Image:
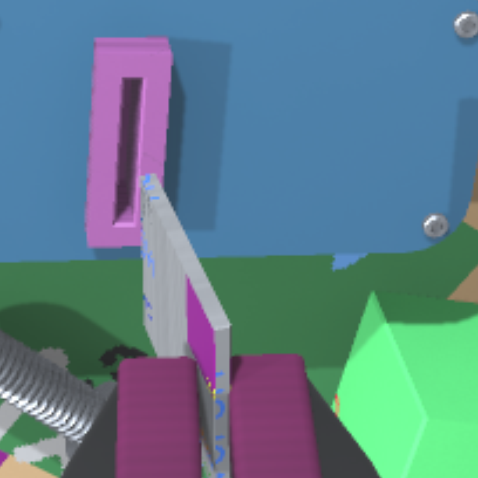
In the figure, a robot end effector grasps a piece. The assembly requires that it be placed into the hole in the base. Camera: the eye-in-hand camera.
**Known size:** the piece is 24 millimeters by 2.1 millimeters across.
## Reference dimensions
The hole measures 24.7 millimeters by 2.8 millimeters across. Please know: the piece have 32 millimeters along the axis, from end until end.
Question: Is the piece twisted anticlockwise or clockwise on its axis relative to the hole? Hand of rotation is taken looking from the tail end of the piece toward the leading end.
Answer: Anticlockwise
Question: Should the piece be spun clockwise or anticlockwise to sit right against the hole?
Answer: clockwise
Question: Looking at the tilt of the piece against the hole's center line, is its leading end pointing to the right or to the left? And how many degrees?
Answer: 8° left
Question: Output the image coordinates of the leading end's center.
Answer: [149, 250]
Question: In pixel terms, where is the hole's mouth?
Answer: [129, 153]
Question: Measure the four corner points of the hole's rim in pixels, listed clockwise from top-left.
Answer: [124, 80], [143, 79], [133, 224], [115, 224]
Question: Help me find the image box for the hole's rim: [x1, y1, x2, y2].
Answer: [115, 79, 143, 224]
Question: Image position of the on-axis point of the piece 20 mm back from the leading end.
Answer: [192, 345]
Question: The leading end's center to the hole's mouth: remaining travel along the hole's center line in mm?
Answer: 24 mm
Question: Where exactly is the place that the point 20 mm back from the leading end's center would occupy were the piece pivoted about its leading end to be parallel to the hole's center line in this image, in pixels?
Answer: [169, 347]
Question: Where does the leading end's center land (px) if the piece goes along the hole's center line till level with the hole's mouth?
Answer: [129, 154]
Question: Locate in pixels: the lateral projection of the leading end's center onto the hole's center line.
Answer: [149, 249]
